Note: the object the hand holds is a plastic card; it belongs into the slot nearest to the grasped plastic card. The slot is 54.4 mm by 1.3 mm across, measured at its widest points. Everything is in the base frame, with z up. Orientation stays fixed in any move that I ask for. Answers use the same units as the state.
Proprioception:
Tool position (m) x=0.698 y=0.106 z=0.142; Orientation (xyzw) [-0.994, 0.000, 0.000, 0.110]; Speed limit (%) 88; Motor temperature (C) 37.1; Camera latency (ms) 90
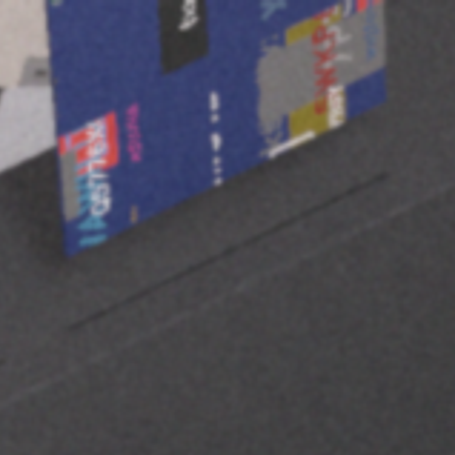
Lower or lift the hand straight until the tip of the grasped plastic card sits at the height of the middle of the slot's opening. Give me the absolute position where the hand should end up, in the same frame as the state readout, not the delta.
x=0.698 y=0.106 z=0.132
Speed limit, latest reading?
88%
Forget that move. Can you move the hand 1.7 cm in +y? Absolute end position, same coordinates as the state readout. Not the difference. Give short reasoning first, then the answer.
Now at x=0.698 y=0.106 z=0.142
Move by x=0.000 y=0.017 z=0.000
x: 0.698 + 0.000 = 0.698
y: 0.106 + 0.017 = 0.123
z: 0.142 + 0.000 = 0.142
Answer: x=0.698 y=0.123 z=0.142
